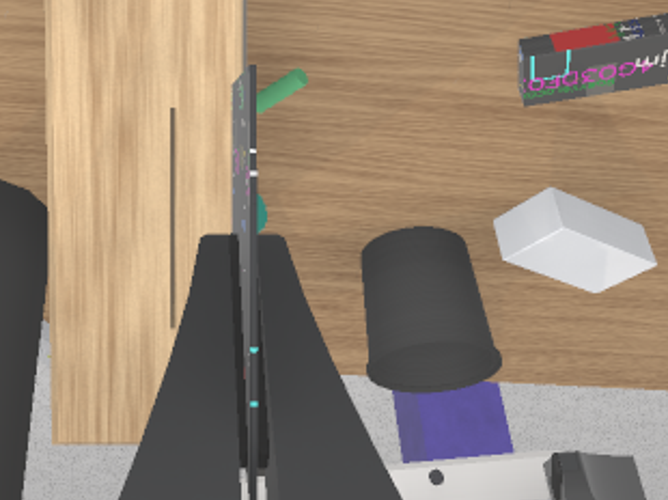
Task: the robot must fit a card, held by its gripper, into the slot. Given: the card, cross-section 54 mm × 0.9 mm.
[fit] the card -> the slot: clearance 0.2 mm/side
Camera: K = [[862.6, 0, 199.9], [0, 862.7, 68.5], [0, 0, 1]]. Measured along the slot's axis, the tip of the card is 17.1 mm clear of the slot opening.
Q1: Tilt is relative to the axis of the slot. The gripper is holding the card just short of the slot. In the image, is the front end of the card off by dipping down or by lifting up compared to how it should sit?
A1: down
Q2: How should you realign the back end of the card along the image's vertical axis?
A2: Tilt it down
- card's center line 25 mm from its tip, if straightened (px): (238, 239)
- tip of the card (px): (233, 207)
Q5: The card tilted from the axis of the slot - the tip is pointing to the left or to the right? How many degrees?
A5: right, 1 deg
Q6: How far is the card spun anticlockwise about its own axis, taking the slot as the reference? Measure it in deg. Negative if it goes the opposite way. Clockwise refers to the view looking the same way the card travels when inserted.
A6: 0
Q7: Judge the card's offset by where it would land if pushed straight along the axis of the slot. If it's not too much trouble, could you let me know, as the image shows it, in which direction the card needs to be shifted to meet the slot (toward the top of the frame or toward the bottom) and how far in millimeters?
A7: Toward the bottom of the frame, 7.5 mm
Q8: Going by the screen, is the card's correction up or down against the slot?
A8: The correction is down on the screen.
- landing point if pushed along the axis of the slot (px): (231, 189)
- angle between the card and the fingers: 40 deg
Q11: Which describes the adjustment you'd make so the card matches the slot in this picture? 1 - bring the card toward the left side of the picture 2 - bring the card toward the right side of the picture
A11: 1
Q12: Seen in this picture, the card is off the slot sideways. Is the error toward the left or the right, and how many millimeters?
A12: Toward the right, 14.0 mm
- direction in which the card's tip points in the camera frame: [0.01, 0.05, 1.00]
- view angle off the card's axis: 7 deg
